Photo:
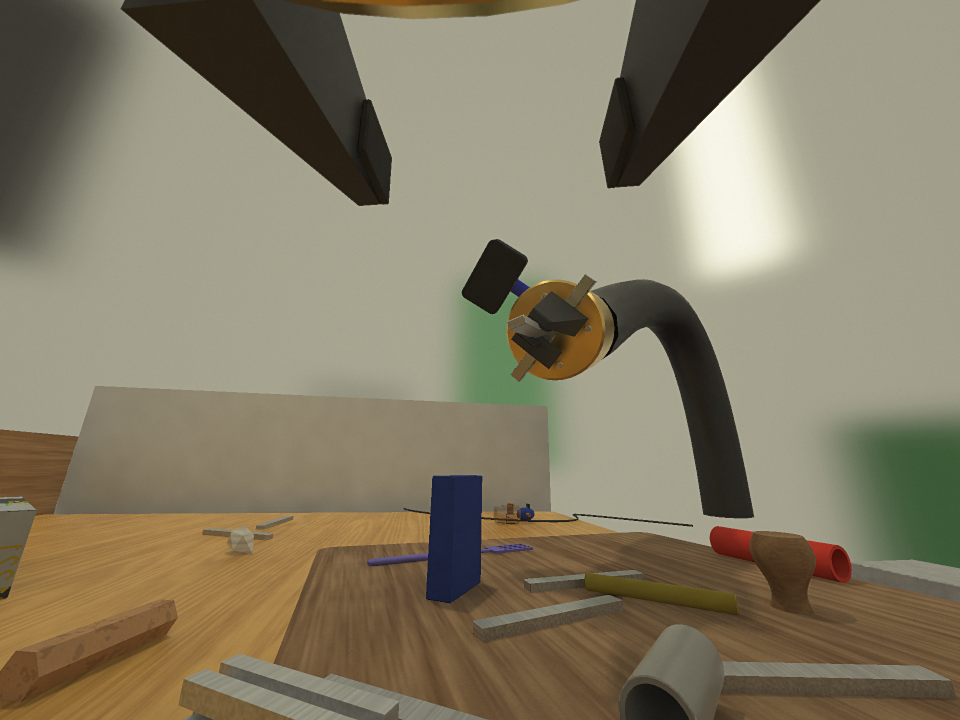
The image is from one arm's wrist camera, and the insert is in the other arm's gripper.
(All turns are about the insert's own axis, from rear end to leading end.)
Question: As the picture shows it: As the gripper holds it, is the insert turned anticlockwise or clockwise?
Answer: Clockwise
